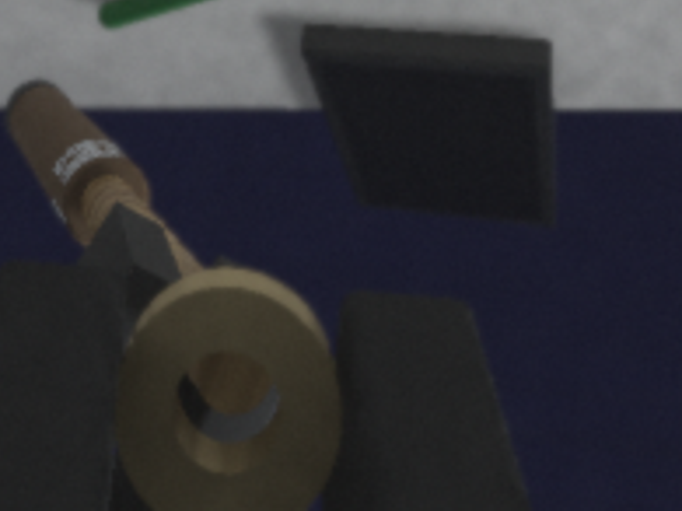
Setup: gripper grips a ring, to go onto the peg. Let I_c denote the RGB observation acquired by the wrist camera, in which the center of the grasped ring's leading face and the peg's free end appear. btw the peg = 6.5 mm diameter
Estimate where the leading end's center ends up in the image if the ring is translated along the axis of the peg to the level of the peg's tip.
[217, 369]
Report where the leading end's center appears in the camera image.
[228, 384]
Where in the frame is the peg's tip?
[236, 370]
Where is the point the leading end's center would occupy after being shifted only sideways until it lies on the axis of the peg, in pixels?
[248, 385]
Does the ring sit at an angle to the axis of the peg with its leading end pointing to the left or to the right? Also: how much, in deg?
18° right
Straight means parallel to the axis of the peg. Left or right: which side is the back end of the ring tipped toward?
Left
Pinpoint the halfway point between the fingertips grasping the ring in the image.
[225, 383]
